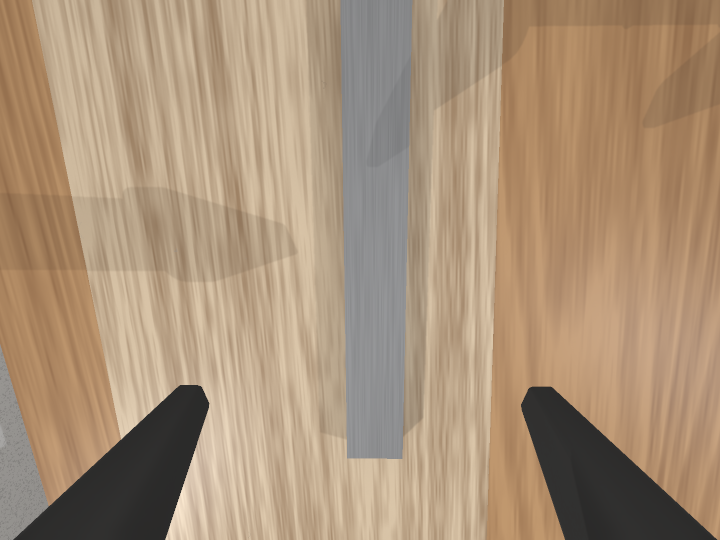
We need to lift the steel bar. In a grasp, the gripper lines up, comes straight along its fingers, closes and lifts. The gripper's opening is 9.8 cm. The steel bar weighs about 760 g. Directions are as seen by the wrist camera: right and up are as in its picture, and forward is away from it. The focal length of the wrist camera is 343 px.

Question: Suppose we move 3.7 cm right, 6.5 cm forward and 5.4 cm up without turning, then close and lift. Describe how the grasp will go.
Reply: It's held firmly, and lifts cleanly.

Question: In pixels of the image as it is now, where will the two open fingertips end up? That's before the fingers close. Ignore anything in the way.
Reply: [338, 239] and [535, 238]
